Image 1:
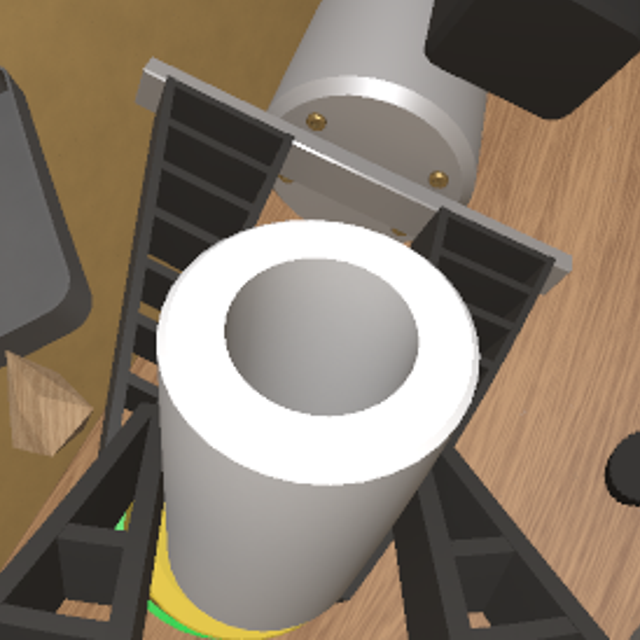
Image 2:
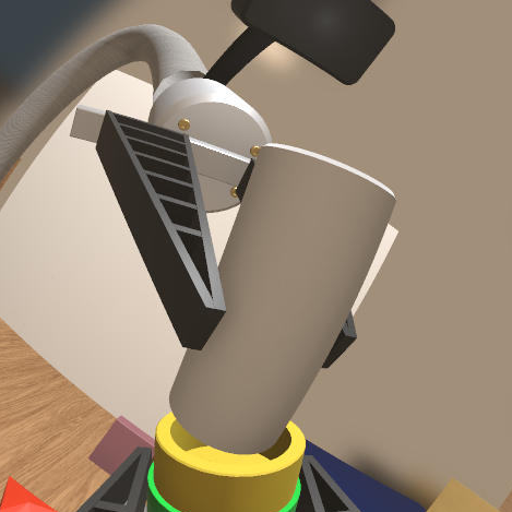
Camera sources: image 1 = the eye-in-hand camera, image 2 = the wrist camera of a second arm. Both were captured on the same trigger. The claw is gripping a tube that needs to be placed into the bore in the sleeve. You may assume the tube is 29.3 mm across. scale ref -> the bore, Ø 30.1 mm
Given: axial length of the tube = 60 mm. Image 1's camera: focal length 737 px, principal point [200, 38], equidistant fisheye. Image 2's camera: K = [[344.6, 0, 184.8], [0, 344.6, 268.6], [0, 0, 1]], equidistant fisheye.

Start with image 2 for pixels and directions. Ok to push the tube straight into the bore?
No. Tilt the tube's rear end 16.8 degrees to the left and 11.9 degrees away from the viewer, pivoting on its tip. Move the tube 2 mm to the right and 1 mm toward the viewer. Then push it straight in.
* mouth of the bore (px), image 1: [249, 532]
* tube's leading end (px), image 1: [264, 543]
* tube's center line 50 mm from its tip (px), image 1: [308, 387]
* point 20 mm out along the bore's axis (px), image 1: [284, 529]
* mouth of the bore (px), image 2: [231, 432]
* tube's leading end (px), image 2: [226, 410]
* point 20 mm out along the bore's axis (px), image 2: [240, 356]
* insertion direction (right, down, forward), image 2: [-0.07, 1.00, 0.04]
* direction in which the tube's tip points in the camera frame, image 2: [-0.31, 0.91, 0.28]
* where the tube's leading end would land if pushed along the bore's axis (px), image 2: [224, 429]
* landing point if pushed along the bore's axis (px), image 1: [255, 543]
